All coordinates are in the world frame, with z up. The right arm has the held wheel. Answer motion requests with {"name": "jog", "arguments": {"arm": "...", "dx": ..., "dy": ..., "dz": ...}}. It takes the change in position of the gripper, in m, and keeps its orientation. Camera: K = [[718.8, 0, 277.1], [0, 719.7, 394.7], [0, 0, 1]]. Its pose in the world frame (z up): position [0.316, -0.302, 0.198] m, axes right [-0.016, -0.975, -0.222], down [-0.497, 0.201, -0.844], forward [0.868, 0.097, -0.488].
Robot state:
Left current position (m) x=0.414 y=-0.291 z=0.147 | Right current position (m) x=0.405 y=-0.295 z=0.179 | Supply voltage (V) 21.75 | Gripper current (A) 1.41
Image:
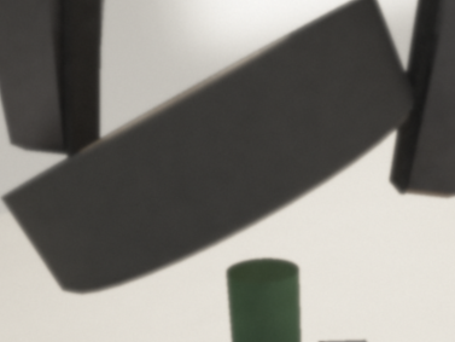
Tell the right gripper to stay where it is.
{"name": "jog", "arguments": {"arm": "right", "dx": 0.000, "dy": 0.000, "dz": 0.000}}
